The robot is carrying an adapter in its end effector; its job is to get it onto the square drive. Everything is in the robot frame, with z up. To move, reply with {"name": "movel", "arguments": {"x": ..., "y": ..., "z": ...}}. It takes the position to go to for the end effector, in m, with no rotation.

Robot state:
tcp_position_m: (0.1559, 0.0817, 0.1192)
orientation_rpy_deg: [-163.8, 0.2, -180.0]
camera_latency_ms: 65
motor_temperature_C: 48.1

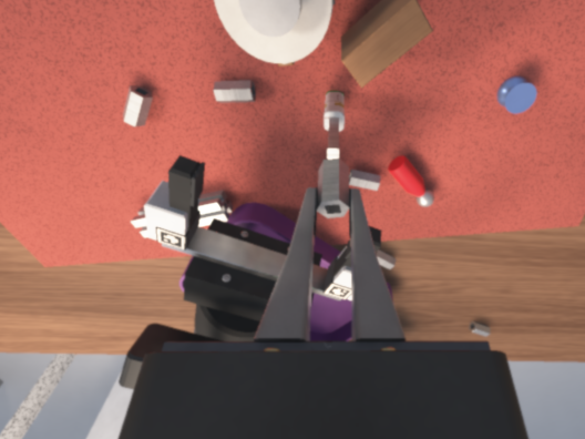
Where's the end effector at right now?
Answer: (0.1559, 0.0817, 0.1192)

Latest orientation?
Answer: [-163.8, 0.2, -180.0]

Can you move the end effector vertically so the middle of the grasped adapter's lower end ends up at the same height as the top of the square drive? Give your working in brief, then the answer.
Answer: Now at (0.1559, 0.0817, 0.1192)
Move by (0.0000, 0.0000, -0.0195)
x: 0.1559 + 0.0000 = 0.1559
y: 0.0817 + 0.0000 = 0.0817
z: 0.1192 - 0.0195 = 0.0997
Final answer: {"name": "movel", "arguments": {"x": 0.1559, "y": 0.0817, "z": 0.0997}}
